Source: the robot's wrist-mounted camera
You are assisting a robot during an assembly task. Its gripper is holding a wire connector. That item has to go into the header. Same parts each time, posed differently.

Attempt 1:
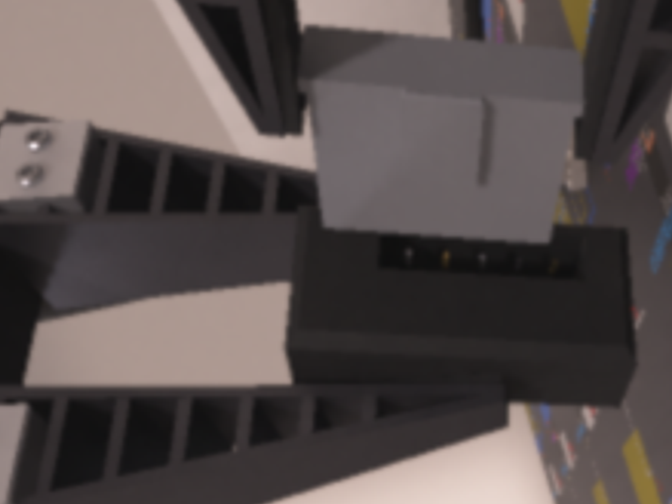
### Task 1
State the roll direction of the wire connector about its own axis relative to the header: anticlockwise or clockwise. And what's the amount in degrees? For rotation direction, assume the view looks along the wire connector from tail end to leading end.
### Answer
0°
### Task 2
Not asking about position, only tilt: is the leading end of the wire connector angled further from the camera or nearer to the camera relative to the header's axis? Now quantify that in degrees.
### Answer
0°
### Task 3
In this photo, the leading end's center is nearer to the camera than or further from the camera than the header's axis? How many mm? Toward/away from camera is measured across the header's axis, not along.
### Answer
nearer, 3 mm

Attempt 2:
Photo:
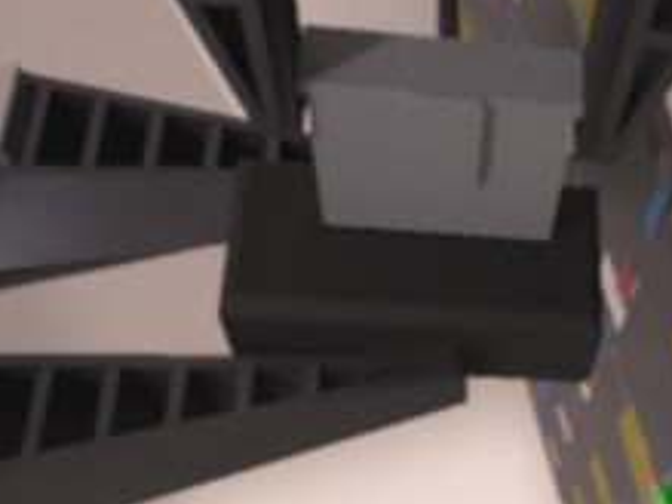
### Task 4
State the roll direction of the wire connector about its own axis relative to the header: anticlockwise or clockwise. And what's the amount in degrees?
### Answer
0°
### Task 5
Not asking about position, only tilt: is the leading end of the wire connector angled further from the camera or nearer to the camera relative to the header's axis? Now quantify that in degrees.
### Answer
0°
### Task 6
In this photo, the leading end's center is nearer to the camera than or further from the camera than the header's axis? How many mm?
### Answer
0 mm

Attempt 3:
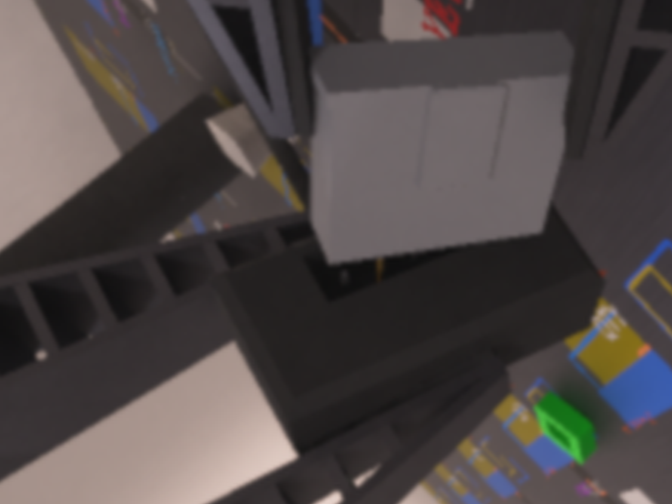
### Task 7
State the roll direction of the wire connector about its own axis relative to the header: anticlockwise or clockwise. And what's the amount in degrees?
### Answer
clockwise, 9°
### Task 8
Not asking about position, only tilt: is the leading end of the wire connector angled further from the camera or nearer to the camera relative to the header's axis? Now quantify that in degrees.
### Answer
nearer, 11°
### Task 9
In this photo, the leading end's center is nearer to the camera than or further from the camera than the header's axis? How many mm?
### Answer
nearer, 4 mm

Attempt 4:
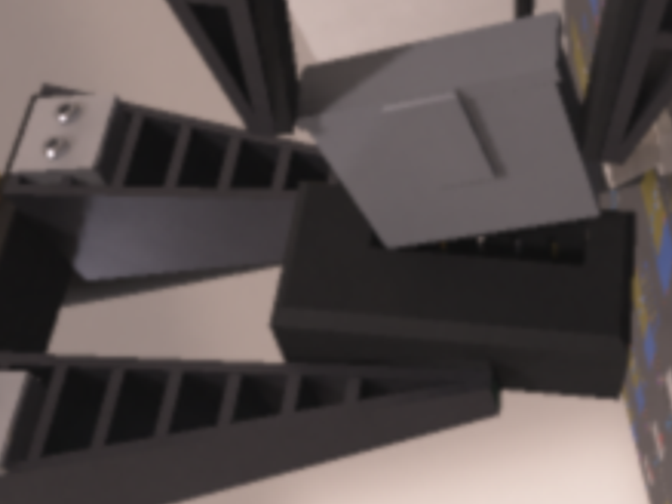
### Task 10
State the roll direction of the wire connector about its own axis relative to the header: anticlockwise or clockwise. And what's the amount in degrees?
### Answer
anticlockwise, 2°
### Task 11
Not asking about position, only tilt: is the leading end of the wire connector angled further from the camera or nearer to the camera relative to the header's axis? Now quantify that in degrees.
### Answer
nearer, 1°
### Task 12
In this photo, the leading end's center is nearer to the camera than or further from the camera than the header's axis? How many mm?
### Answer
nearer, 2 mm

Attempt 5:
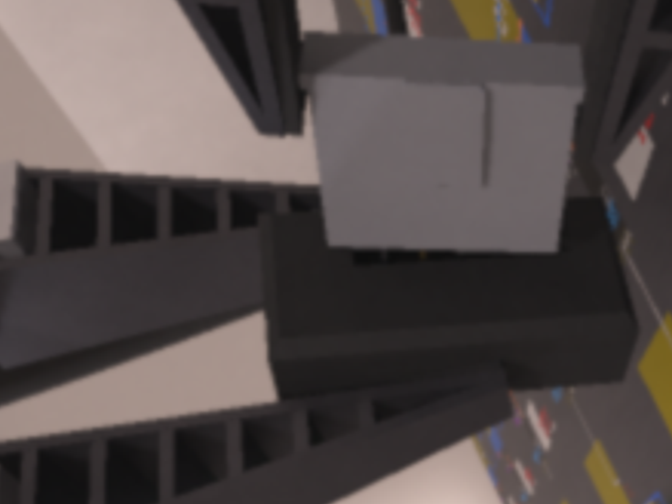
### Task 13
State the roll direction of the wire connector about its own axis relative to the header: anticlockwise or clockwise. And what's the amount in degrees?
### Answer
clockwise, 8°
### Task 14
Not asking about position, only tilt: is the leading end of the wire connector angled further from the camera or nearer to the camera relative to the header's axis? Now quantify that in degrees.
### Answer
nearer, 6°
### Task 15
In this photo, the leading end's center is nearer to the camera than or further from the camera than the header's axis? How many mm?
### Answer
nearer, 3 mm
